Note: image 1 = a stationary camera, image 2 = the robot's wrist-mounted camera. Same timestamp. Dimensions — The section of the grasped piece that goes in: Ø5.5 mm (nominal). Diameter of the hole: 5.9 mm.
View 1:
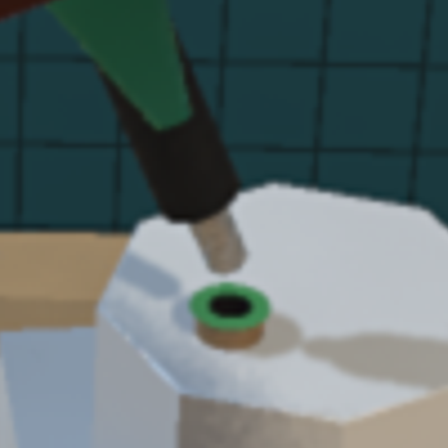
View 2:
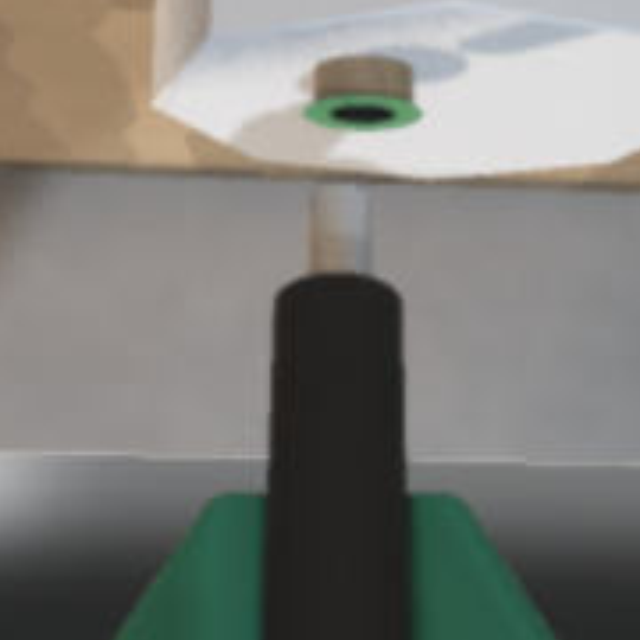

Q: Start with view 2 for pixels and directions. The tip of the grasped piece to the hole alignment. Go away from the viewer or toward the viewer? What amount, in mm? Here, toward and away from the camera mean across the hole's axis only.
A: Away, 1 mm
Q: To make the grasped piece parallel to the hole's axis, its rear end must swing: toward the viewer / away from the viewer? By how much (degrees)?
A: Away, 22°
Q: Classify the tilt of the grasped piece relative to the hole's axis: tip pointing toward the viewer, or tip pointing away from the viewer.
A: Away
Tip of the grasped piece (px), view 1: (229, 265)
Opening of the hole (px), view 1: (230, 306)
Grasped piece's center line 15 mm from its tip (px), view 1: (189, 172)
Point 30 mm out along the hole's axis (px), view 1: (242, 104)
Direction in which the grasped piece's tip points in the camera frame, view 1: [0.36, 0.73, 0.58]
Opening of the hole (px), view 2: (363, 113)
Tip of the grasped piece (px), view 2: (338, 197)
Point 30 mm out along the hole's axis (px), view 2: (358, 458)
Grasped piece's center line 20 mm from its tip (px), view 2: (337, 404)
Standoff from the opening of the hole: 8 mm
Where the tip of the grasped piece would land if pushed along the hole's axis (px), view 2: (340, 111)
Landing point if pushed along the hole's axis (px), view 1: (226, 315)
